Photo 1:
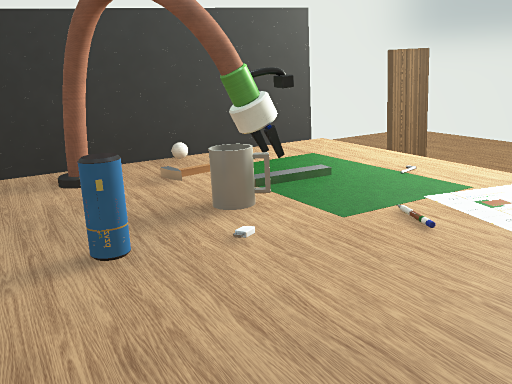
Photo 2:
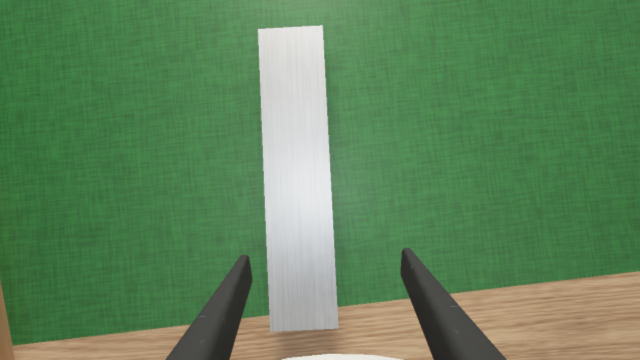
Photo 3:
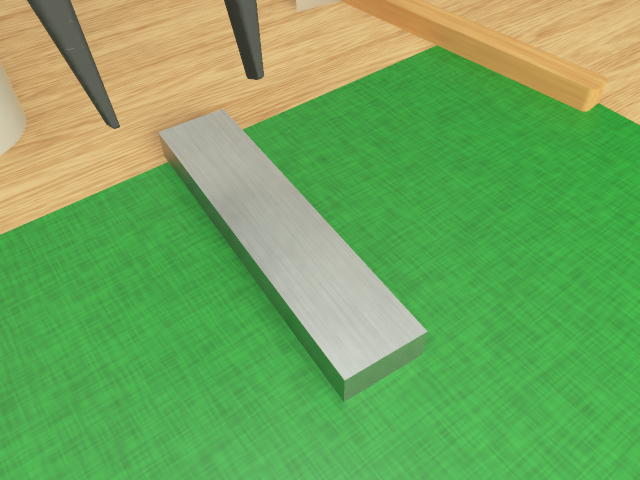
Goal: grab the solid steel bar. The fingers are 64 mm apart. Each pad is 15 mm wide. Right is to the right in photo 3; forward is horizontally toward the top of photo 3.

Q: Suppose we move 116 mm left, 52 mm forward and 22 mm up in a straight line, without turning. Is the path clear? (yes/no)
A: no
